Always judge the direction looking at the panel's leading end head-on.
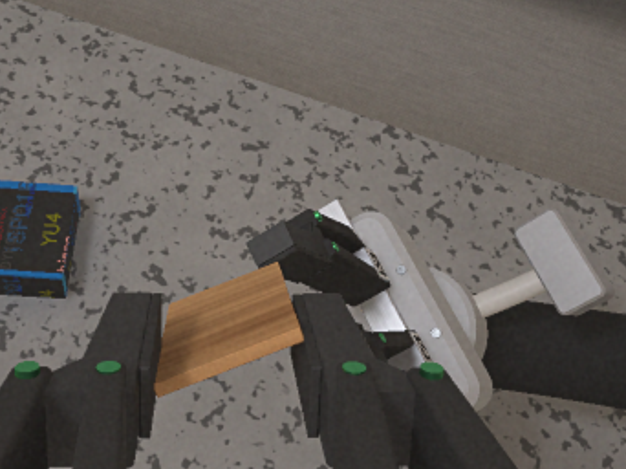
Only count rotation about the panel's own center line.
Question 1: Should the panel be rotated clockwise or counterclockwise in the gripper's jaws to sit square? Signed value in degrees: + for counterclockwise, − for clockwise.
22
